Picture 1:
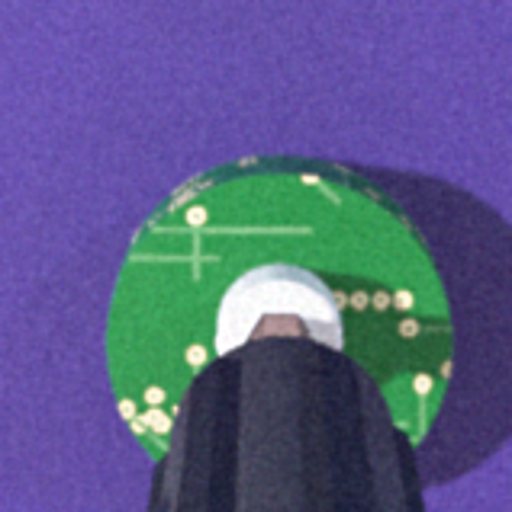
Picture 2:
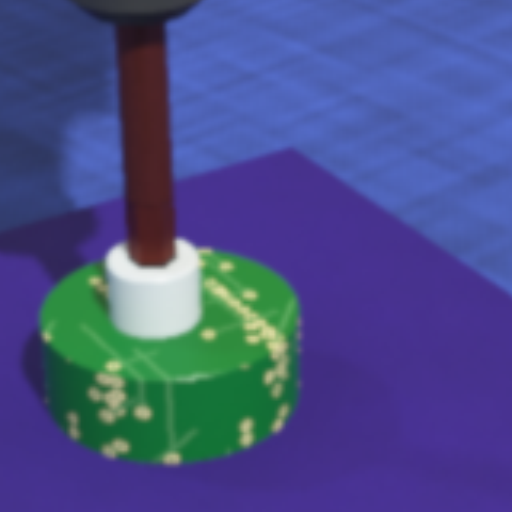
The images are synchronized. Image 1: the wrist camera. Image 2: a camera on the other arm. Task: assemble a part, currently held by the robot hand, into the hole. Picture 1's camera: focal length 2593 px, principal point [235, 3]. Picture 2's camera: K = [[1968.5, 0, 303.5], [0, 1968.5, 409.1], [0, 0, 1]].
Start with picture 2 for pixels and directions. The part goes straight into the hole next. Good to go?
Yes. It's lined up and straight, so slide it straight in.
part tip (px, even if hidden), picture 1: [280, 343]
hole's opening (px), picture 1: [280, 343]
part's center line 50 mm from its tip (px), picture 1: [284, 474]
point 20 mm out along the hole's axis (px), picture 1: [281, 389]
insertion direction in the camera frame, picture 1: [0.01, -0.10, 1.00]
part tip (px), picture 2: [152, 255]
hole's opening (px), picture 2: [152, 257]
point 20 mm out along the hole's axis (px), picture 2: [145, 129]
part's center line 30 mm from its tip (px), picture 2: [142, 60]
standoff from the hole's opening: 0 mm
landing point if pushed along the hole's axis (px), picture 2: [152, 256]
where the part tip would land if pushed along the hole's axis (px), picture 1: [280, 343]
